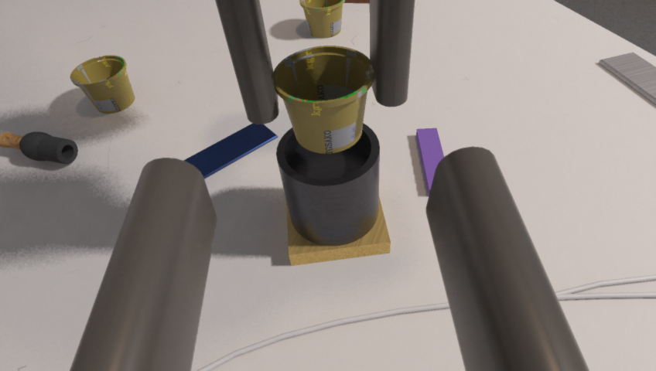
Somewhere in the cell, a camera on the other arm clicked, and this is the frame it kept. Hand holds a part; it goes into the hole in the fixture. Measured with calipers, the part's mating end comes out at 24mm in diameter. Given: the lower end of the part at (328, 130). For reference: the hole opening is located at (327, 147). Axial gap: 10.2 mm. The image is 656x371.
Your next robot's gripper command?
It's lined up and straight, so guide it straight in.
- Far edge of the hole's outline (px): (325, 120)
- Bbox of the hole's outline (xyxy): [284, 120, 371, 179]
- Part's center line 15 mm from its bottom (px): (325, 96)
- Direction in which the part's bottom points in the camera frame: [0.08, 0.67, 0.73]
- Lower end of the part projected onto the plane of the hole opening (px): (330, 151)
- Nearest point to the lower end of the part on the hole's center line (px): (325, 127)
